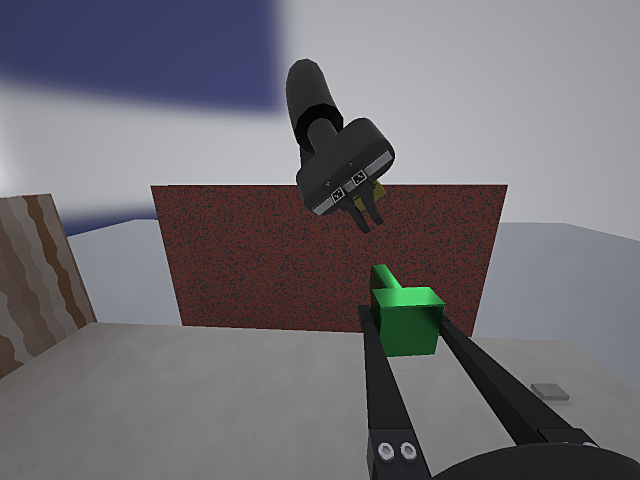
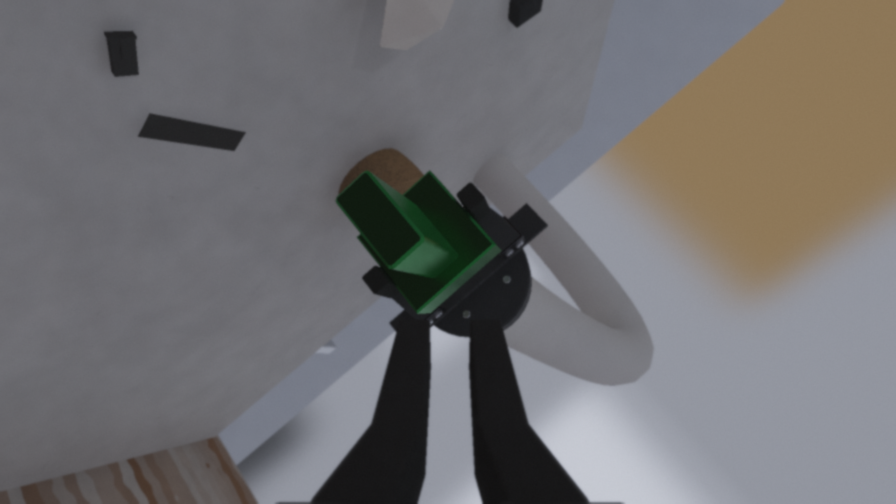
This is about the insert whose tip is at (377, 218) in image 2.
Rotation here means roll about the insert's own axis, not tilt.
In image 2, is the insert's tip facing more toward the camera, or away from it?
Toward

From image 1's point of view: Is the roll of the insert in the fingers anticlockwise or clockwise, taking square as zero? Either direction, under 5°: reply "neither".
neither

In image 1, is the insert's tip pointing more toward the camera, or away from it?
Away
